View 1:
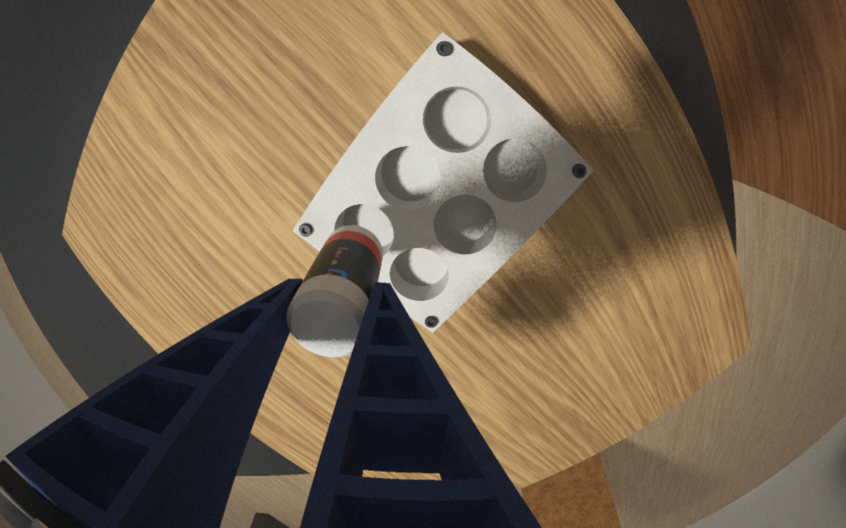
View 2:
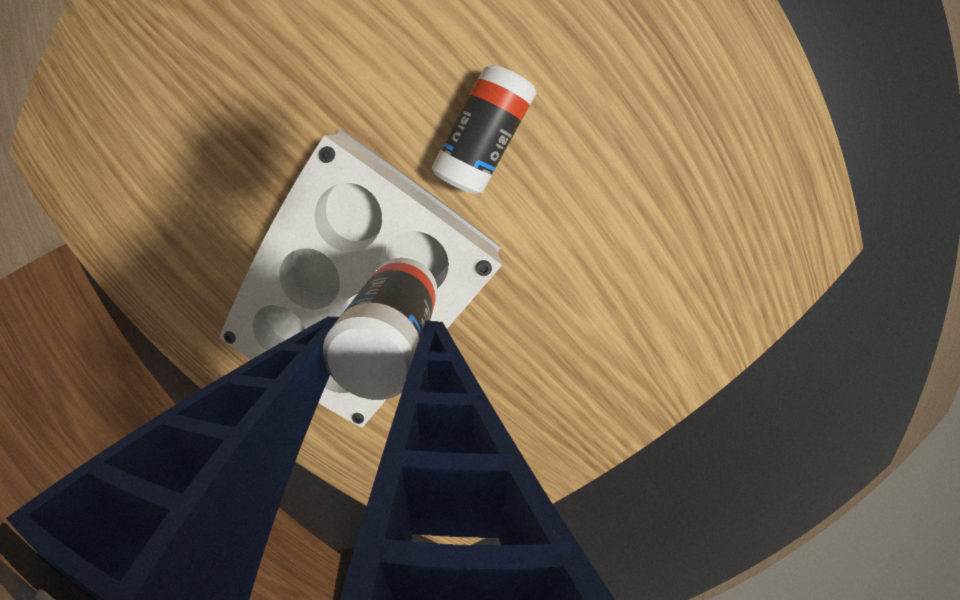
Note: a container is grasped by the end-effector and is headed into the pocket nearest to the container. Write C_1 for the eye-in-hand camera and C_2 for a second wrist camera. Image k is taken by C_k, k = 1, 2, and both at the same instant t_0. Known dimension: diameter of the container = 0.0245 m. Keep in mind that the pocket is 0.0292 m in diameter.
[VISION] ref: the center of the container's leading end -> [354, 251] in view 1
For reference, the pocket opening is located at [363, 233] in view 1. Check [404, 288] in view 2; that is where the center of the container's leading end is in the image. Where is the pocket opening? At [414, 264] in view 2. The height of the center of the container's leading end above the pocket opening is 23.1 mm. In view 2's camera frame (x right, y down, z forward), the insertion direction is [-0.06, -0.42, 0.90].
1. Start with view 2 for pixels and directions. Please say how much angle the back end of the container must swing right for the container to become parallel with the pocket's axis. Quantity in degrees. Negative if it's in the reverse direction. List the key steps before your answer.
Leading end at [404, 288]
50 mm back along its center line: [368, 359]
If it were straight, that would be at [384, 366]
The difference has a component of 16.6 px left
At about 3.95 px/mm, that's 16.6 / 3.95 = 4.2 mm
Its back end leans asin(4.2 / 50) = 5° that way, so its leading end points right
Final answer: 5

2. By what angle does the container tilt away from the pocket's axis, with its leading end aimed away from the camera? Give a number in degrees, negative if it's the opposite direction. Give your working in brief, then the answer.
If it were straight, the container would be seen about 24° from end-on
It's seen about 24° from end-on
Its back end leans 24 - 24 = 0°
Final answer: 0

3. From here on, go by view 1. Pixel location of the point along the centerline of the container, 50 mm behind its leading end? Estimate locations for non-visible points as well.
[326, 324]

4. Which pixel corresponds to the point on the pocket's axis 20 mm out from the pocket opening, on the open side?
[353, 249]

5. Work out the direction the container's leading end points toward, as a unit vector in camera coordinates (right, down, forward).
[-0.01, -0.46, 0.89]

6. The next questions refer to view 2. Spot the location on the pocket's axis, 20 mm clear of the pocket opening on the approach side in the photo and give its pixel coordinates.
[409, 283]

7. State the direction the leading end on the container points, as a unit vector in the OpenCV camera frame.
[0.01, -0.39, 0.92]

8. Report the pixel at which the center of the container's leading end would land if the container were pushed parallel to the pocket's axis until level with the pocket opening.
[410, 266]

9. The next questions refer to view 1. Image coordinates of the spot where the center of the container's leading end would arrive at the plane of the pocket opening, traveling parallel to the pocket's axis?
[366, 232]
